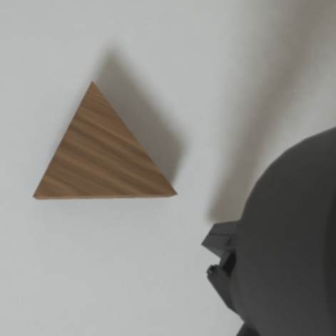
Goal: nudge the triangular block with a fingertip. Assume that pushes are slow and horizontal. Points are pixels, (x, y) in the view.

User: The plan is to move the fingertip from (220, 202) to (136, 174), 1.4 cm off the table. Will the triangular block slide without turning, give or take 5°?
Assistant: No.
